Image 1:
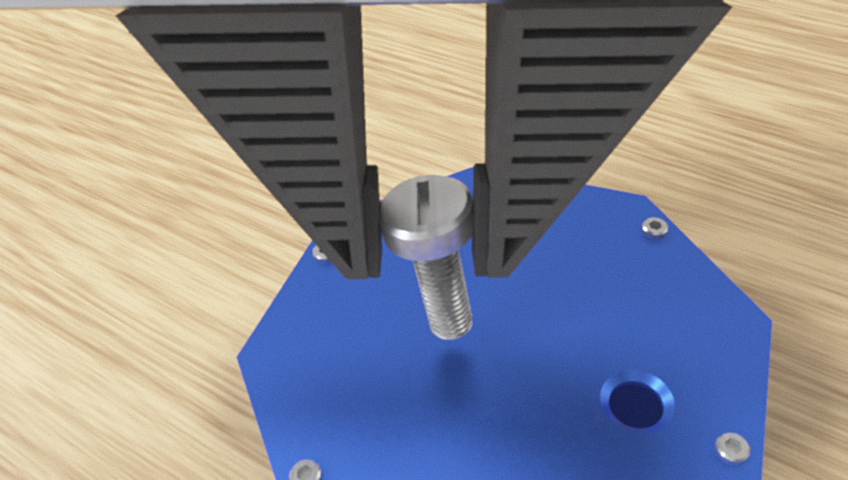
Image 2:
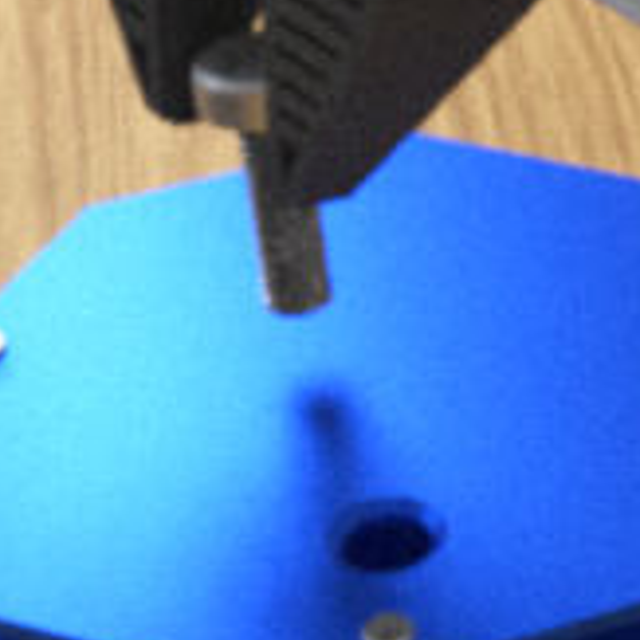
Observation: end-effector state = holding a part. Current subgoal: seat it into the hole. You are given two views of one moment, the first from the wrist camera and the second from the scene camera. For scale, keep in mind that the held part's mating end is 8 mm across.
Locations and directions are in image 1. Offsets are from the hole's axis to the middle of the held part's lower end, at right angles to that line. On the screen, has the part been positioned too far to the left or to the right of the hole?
It has been positioned too far to the left.
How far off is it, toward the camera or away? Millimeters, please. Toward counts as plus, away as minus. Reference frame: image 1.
-8 mm
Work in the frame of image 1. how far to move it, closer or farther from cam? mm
closer, 8 mm
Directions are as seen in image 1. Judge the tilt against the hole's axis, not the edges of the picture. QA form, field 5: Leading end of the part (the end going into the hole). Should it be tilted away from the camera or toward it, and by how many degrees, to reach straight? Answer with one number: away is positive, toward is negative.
2°
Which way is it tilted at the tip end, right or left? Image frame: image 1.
right
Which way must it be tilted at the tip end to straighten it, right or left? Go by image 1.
left
